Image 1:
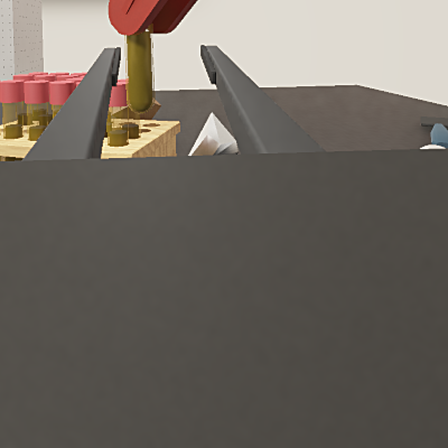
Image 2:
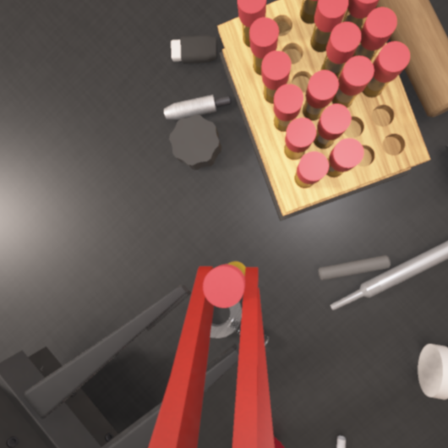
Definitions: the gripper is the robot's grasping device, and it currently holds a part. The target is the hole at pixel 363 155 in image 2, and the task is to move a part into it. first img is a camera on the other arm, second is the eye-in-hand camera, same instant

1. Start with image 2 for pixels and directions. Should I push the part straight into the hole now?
No. Shift the part 67.6 mm right and 61.4 mm up in the image. Then guide it straight in.
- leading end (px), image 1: (141, 113)
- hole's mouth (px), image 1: (141, 130)
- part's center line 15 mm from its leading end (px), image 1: (140, 75)
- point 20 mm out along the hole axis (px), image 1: (140, 97)
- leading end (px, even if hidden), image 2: (236, 272)
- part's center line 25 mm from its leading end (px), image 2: (231, 277)
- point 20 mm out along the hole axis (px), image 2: (375, 146)
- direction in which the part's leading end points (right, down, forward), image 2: [0.10, 0.00, 1.00]
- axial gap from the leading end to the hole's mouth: 27.0 mm
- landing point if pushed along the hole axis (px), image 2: (239, 267)
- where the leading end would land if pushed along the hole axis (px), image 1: (142, 180)
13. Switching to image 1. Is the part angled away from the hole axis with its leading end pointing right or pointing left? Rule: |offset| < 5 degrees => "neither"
neither
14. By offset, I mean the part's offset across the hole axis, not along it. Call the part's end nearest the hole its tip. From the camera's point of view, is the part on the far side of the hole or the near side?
The near side
